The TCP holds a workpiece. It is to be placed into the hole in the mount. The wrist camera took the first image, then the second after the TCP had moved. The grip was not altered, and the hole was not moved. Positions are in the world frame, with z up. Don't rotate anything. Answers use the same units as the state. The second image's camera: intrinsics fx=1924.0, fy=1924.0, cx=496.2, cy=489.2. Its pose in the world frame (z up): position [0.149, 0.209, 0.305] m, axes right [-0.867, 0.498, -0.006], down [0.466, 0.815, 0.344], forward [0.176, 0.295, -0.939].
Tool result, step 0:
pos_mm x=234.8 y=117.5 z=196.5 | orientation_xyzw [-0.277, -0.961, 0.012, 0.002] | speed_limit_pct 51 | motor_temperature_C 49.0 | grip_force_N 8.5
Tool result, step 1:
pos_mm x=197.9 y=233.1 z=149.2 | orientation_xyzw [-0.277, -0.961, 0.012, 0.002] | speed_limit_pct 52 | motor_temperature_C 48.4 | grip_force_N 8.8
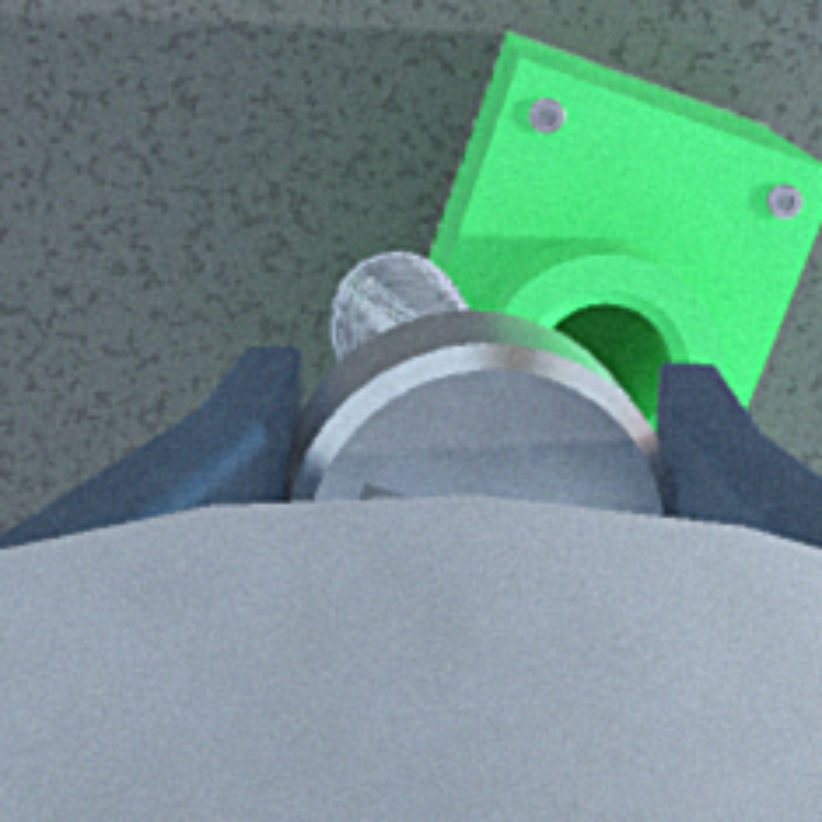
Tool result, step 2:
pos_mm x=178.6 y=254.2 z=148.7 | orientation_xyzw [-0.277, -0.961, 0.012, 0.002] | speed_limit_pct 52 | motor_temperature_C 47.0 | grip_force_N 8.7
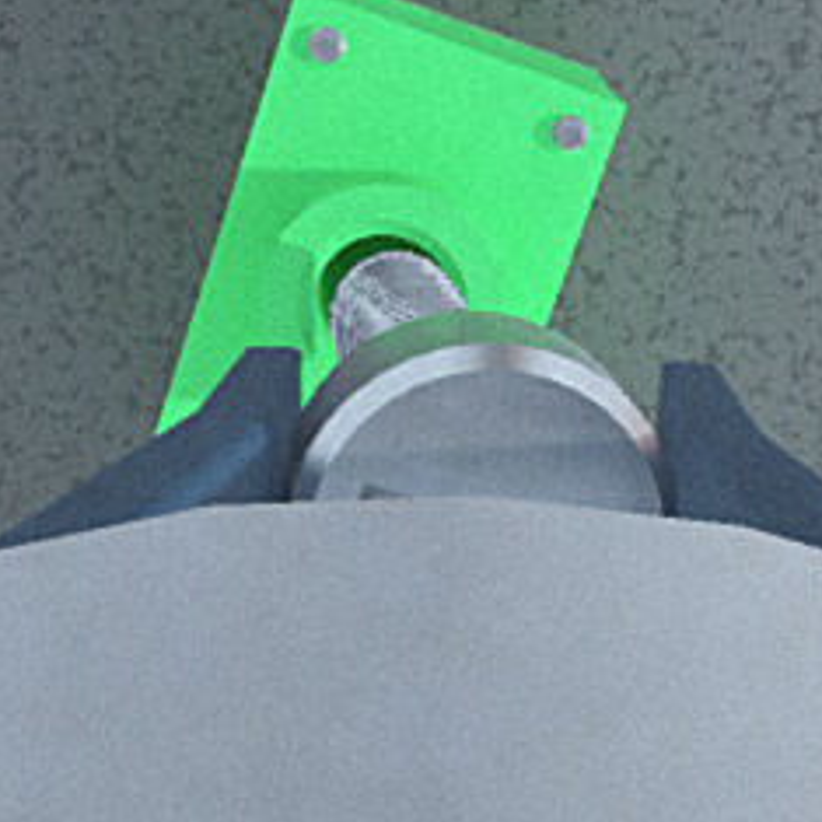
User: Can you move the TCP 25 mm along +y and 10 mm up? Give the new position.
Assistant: x=178.6 y=279.2 z=158.7

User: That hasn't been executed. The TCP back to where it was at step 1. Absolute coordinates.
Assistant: x=197.9 y=233.1 z=149.2
